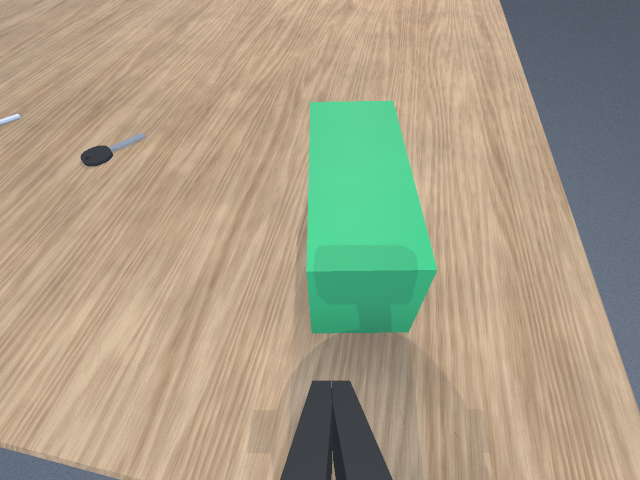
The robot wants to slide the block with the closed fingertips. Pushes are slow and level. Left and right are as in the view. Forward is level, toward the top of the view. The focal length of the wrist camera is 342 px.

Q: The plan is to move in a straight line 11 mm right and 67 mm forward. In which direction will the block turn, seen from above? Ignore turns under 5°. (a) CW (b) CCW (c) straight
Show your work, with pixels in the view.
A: The push goes from (331, 405) to (350, 258).
In the view, it goes mostly up.
The center of mass is at (355, 208). Projected to the push's height, it's at (357, 188).
The push's line passes through the center of mass.
Pushing up, through the center of mass, slides it with almost no turn.
Answer: c

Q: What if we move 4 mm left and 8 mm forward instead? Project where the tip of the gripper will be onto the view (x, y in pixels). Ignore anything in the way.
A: (319, 384)

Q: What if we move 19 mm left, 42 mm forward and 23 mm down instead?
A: (290, 325)
